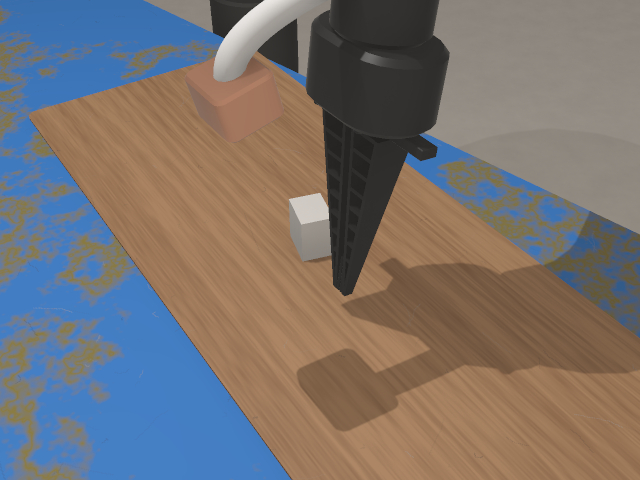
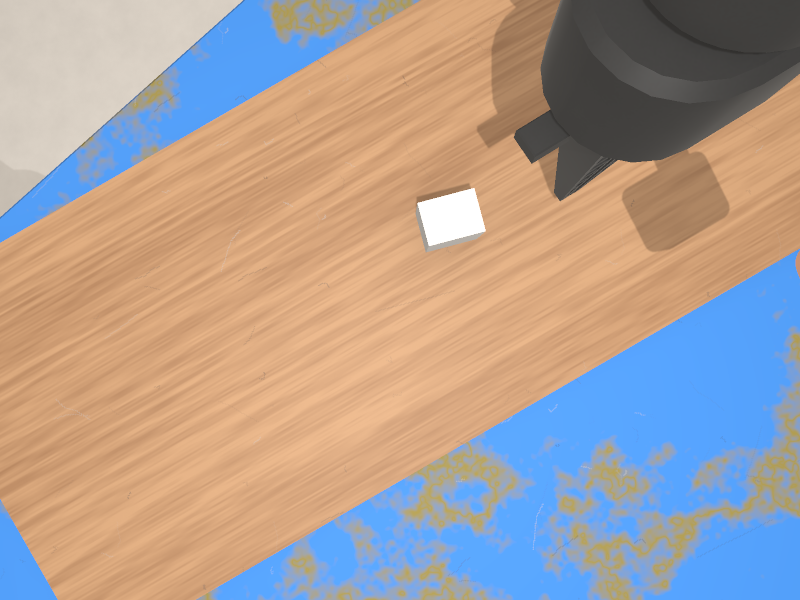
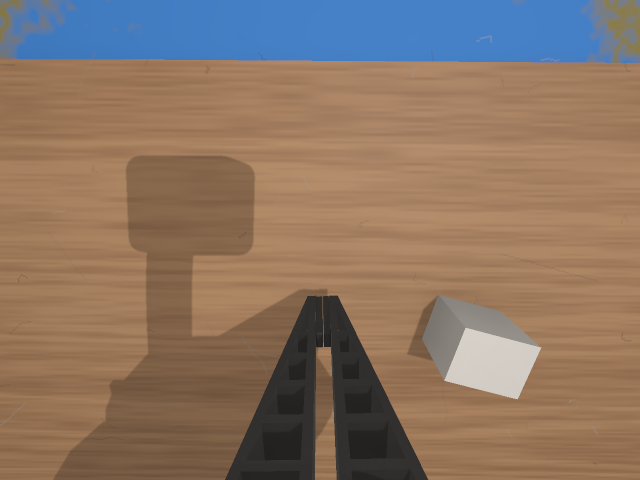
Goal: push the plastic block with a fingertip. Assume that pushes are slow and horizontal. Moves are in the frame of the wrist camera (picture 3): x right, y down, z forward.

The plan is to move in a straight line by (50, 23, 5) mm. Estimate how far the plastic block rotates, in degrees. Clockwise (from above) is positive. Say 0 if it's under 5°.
-36
